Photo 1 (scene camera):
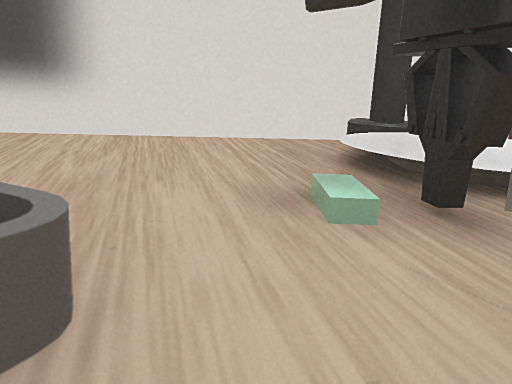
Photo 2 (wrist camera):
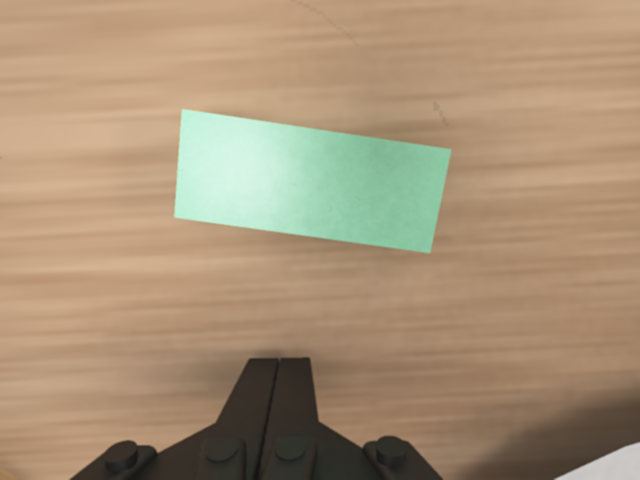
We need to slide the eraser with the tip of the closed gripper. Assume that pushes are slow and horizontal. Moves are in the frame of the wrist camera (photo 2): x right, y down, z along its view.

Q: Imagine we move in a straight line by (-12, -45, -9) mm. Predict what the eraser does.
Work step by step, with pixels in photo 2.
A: The push goes from (280, 383) to (219, 188).
In photo 2, it goes mostly up.
The center of mass is at (311, 182).
The push's line passes left of the center of mass.
Pushing up, left of the center of mass, turns it clockwise.
Answer: It slides, and turns clockwise by about 25° (seen from above).

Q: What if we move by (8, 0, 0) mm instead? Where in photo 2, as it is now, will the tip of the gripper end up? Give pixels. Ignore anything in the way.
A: (314, 383)

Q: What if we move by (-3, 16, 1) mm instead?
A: (267, 449)

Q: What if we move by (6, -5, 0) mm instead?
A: (306, 364)
